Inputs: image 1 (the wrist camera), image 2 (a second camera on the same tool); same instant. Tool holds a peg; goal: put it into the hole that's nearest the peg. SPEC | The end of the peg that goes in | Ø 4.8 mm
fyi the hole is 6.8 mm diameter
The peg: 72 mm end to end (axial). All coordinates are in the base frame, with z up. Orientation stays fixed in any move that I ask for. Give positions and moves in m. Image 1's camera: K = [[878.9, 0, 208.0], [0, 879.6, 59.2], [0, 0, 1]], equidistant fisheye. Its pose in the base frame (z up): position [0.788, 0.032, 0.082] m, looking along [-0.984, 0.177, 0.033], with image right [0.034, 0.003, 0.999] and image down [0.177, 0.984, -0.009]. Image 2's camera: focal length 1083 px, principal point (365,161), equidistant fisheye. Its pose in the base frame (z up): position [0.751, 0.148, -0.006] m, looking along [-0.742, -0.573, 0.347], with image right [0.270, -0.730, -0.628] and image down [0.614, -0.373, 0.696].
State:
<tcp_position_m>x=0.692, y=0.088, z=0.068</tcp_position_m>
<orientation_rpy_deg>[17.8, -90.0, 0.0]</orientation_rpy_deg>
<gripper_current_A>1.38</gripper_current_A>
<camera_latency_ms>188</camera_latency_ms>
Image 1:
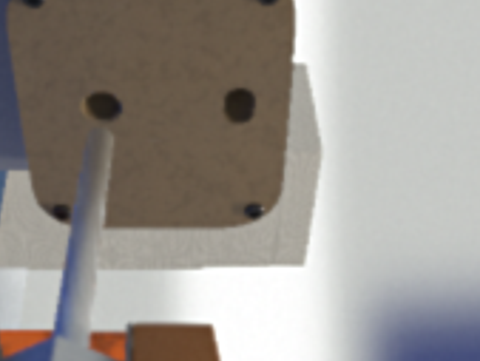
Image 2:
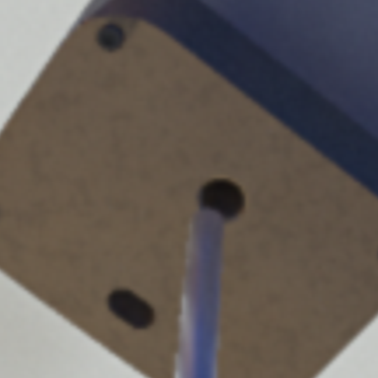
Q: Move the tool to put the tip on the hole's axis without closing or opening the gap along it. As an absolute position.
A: x=0.692, y=0.088, z=0.068
